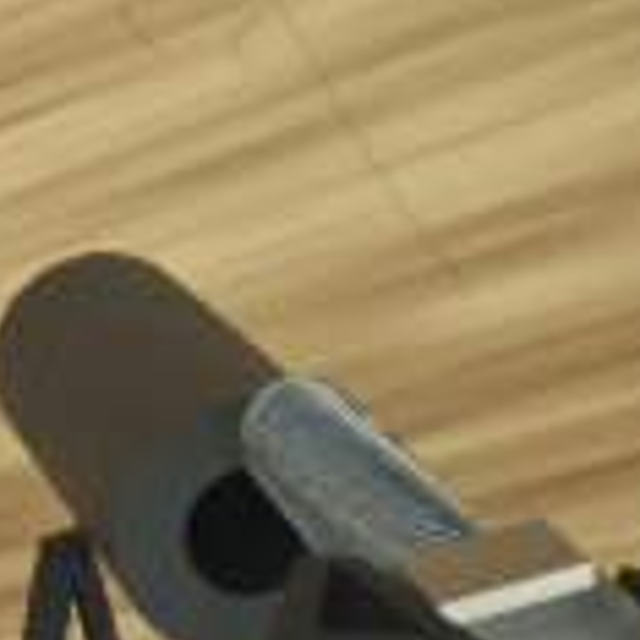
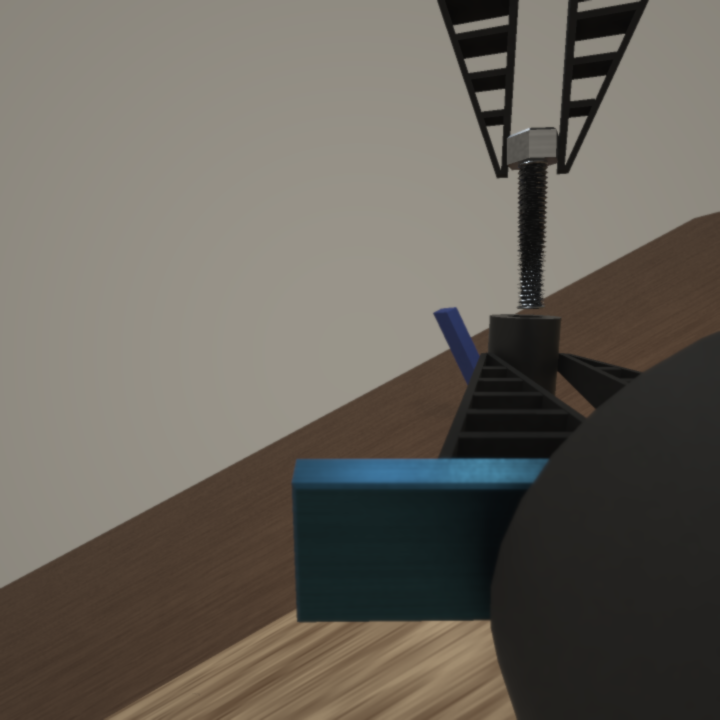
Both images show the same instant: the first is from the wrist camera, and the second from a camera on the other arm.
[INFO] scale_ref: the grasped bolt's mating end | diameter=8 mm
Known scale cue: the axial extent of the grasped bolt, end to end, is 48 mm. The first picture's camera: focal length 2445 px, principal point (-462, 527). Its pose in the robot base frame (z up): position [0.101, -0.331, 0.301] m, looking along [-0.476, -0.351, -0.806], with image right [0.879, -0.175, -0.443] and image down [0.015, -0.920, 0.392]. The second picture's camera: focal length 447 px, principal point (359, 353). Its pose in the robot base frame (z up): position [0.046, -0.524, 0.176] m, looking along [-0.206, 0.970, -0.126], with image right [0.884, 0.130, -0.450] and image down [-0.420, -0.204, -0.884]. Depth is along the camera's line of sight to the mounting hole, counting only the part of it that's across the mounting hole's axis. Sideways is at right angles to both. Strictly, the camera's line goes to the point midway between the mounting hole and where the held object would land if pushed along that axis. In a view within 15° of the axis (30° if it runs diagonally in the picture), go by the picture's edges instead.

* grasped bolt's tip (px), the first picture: (300, 431)
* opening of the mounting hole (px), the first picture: (253, 531)
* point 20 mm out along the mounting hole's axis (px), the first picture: (346, 635)
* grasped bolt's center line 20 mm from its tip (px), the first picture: (384, 527)
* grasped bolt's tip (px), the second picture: (530, 308)
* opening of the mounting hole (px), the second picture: (524, 316)
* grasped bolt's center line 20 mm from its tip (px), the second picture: (531, 237)
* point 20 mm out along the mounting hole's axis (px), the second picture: (529, 241)
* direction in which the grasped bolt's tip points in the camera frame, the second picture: [0.04, 0.99, 0.14]
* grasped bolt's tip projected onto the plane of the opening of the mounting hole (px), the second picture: (530, 314)
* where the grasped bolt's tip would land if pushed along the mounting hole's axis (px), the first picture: (291, 423)

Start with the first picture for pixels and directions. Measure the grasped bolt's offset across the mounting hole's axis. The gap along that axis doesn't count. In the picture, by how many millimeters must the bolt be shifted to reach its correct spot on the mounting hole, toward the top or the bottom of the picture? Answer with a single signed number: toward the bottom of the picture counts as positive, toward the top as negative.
+7.4 mm

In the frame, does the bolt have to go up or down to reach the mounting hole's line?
It has to go down in the frame.

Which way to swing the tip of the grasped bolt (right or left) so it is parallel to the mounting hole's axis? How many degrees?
3° left

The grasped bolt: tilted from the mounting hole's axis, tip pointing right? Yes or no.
yes

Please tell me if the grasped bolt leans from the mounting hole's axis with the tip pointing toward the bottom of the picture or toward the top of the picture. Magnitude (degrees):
0°

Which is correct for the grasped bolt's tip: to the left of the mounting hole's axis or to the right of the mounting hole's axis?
right

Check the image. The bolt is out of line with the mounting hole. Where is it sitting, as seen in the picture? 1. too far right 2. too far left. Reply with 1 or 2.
1

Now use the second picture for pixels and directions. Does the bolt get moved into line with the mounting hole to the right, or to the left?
left

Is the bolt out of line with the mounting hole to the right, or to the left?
right
